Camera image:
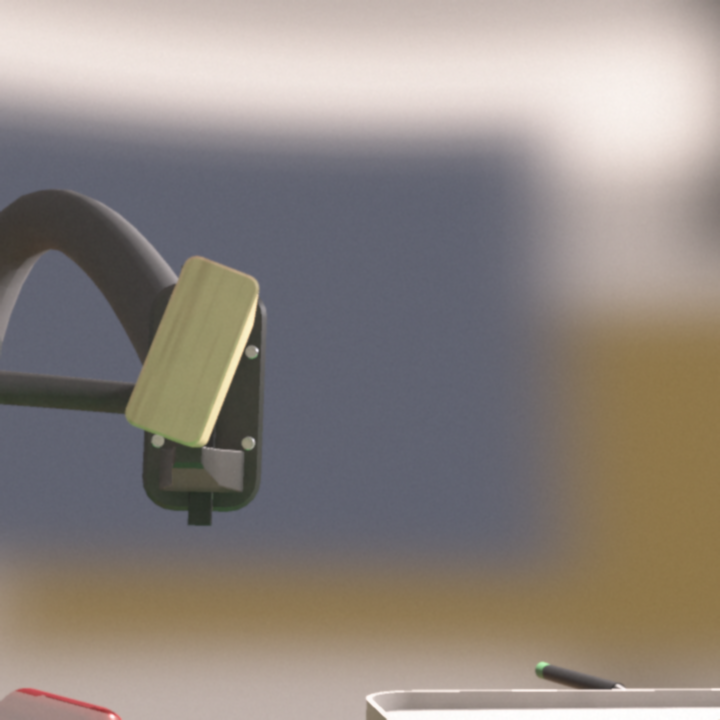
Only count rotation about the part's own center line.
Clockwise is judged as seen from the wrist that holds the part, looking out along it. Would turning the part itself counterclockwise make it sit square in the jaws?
No
